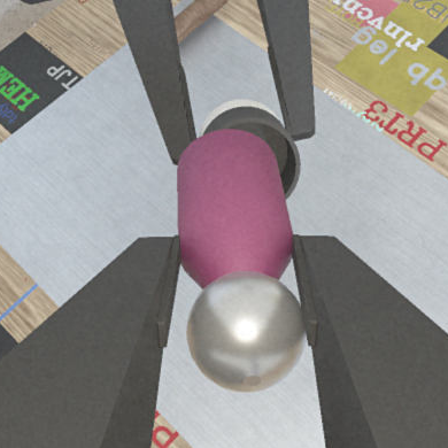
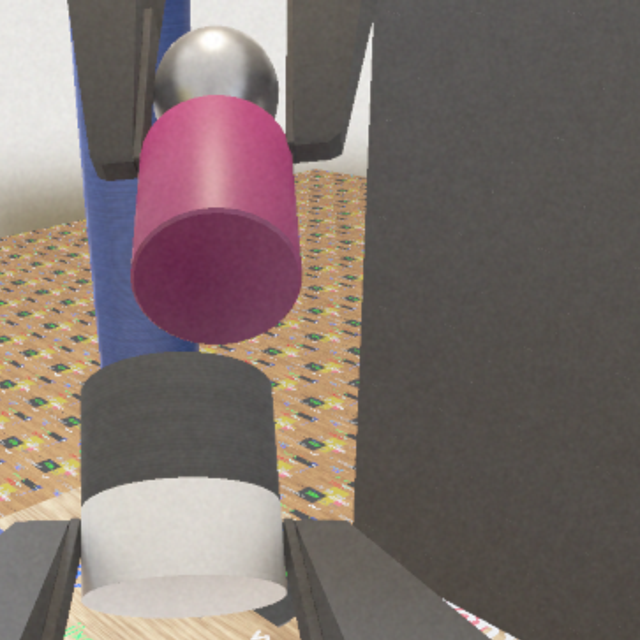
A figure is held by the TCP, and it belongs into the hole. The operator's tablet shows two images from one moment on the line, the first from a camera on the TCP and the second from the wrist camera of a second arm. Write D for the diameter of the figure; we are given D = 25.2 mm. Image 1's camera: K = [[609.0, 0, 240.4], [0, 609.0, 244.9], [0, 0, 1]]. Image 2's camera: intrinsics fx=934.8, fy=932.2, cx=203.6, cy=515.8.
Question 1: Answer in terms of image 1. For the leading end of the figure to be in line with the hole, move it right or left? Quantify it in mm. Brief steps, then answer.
Leading end at [227, 171], hole at [250, 168]
Gap along the axis ≈ 15.5 mm
Pushed straight in, it lands at [224, 156]
Its miss has a component of 22.3 px left
Scale that way ≈ 3.63 px/mm
Offset = 22.3 / 3.63 = 6.1 mm
=> 6.1 mm right

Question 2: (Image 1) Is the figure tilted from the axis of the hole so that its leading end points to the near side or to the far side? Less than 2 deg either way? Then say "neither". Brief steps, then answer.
If it were straight, the figure would be seen about 16° from end-on
It's seen about 36° from end-on
Its back end leans 36 - 16 = 20° to the far side, so its leading end points to the near side
=> near side

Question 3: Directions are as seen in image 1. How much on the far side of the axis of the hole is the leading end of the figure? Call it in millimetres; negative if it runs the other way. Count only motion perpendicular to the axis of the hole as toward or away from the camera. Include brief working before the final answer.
Image 1: leading end at [227, 171], hole at [250, 168]
Image 2: leading end at [216, 283], hole at [176, 395]
Let g be the gap along the axis, d the offset away from image 1's camera, and s the offset to the right in image 1
s ≈ -6.1 mm
In image 1 it looks -1.1 mm out along the axis: 0.28 g + 0.96 d + 0.06 s = -1.1
In image 2 it looks 16.1 mm out along the axis: 0.91 g - 0.41 d + 0.03 s = 16.1
Solving: g = 15.5 mm, d = -5.3 mm
=> -5.3
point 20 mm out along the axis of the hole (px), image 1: [258, 189]
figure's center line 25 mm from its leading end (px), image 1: [235, 237]
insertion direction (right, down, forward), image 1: [-0.08, -0.38, 0.92]
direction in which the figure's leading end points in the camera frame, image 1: [-0.09, -0.67, 0.74]
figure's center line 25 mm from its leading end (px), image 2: [216, 183]
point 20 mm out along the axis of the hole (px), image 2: [171, 275]
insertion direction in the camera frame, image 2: [0.05, 0.96, -0.29]
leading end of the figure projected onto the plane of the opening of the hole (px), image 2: [221, 379]

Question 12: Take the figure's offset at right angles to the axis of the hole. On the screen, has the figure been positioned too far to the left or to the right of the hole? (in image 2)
It has been positioned too far to the right.

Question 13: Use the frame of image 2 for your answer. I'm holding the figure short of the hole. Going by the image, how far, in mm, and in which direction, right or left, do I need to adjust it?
6.6 mm, left
